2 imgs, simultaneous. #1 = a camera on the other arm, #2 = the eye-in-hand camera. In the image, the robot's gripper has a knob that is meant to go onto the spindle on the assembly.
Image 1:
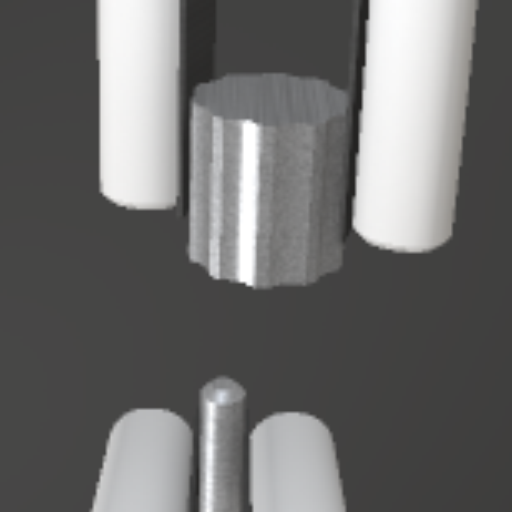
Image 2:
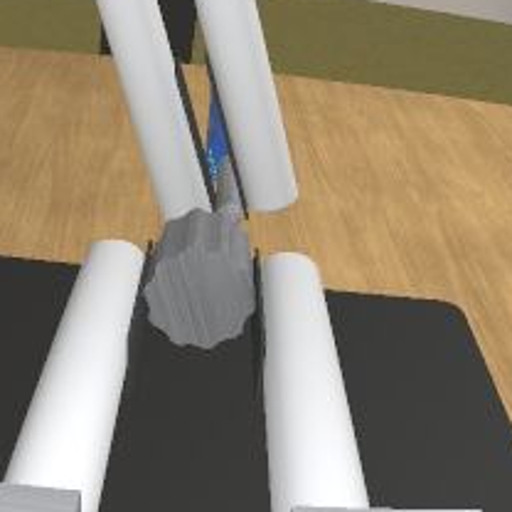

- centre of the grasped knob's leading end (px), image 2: [203, 255]
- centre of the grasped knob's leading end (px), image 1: [266, 251]
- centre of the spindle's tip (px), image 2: [229, 218]
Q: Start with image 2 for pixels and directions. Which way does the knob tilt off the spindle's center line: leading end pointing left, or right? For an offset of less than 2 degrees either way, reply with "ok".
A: ok
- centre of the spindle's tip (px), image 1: [223, 383]
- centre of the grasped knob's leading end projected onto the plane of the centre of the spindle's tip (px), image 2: [205, 217]
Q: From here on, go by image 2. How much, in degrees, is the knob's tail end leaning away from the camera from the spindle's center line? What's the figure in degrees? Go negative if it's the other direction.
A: -1
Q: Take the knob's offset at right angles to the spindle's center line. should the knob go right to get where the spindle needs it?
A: yes
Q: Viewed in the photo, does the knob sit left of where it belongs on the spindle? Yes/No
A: Yes
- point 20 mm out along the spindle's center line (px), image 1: [227, 257]
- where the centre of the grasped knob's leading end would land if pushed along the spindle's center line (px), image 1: [259, 390]
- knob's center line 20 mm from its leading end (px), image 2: [199, 295]
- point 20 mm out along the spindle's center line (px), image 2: [229, 253]
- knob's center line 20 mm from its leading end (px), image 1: [272, 109]
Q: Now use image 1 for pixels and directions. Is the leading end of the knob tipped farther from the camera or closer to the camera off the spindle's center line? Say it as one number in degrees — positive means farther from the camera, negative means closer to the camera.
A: 1
